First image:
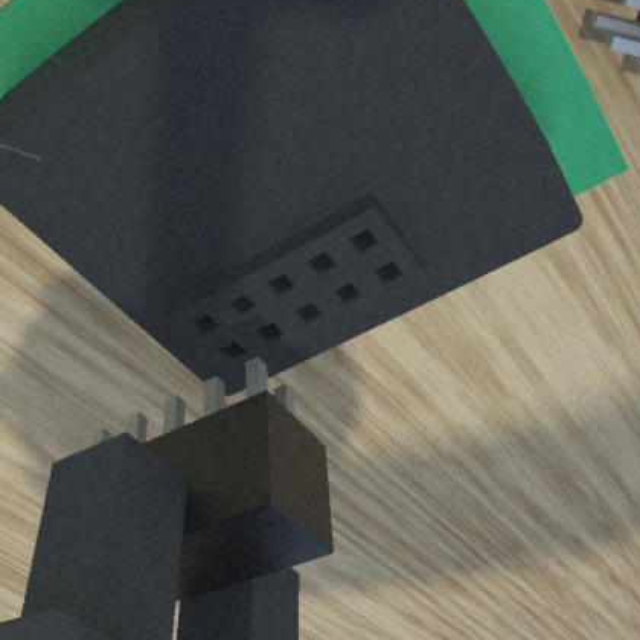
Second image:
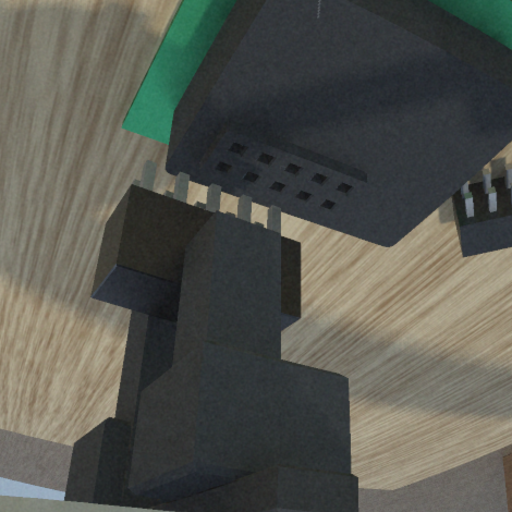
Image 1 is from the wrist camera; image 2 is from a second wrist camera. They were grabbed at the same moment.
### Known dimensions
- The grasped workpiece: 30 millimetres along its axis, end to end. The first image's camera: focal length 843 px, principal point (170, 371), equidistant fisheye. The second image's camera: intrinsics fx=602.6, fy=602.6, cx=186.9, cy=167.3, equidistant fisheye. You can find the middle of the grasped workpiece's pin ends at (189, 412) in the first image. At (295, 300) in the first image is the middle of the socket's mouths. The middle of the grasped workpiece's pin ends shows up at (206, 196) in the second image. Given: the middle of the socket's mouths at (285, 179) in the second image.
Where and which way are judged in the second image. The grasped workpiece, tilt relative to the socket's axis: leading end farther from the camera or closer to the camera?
closer

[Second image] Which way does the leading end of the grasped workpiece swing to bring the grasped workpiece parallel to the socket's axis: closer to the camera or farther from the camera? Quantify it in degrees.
farther, 2.6°

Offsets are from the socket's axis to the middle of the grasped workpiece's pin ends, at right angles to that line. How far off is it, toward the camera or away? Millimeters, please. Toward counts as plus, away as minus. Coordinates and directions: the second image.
+10 mm

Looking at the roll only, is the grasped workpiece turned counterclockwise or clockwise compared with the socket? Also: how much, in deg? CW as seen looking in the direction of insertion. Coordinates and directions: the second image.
clockwise, 2.2°

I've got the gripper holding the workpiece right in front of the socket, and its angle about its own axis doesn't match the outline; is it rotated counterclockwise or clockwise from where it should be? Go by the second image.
It's rotated 2.2° clockwise from where it should be.
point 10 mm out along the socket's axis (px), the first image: (296, 343)
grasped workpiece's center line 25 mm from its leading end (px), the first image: (184, 543)
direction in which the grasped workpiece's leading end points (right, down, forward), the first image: [0.04, -0.76, 0.65]
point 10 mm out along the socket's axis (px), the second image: (285, 209)
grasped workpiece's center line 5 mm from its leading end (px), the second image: (205, 213)
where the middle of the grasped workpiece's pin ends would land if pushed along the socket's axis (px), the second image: (210, 151)
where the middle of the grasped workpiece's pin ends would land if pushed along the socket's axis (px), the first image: (195, 350)
